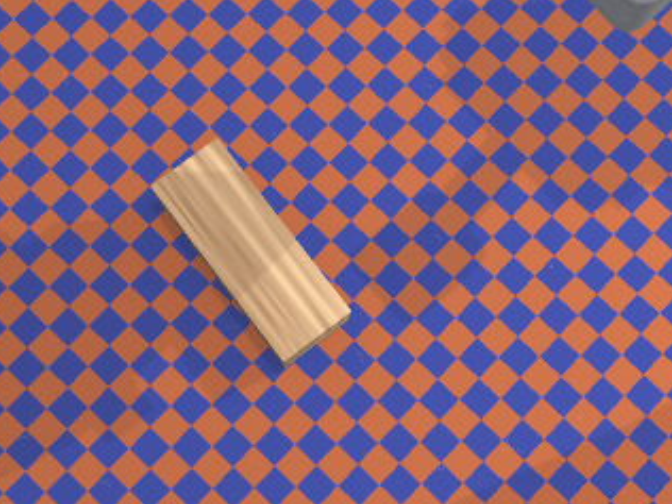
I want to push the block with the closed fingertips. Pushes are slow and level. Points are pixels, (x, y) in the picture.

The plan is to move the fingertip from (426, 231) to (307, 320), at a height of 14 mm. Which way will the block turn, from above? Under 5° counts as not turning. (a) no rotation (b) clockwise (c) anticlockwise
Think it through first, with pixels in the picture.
In the picture, it goes mostly left.
The center of mass is at (251, 254).
The push's line passes below the center of mass.
Pushing left, below the center of mass, turns it clockwise.
Answer: b
